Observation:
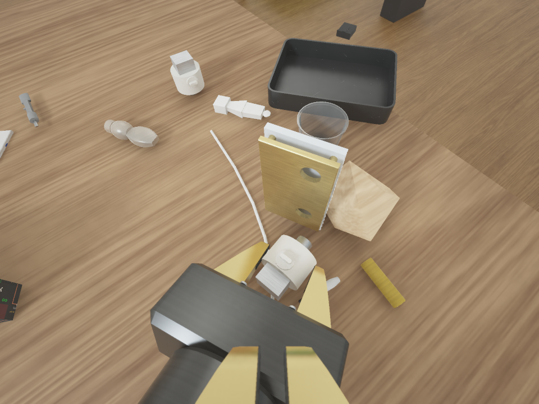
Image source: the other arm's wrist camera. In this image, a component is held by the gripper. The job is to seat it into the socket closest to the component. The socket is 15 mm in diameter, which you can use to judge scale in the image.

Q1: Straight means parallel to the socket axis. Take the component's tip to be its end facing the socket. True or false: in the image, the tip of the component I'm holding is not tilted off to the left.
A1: True

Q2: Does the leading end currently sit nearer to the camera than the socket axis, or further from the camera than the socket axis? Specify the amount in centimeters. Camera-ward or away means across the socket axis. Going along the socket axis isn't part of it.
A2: further, 0.77 cm

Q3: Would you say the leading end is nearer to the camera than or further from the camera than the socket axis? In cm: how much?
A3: further, 0.77 cm
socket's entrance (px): [303, 213]
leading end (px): [305, 241]
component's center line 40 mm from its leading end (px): [275, 279]
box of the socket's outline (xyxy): [295, 208, 312, 218]
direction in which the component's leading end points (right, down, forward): [0.63, -0.68, 0.37]
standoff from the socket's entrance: 1.87 cm
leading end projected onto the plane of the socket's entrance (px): [313, 222]
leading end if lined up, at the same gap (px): [294, 232]
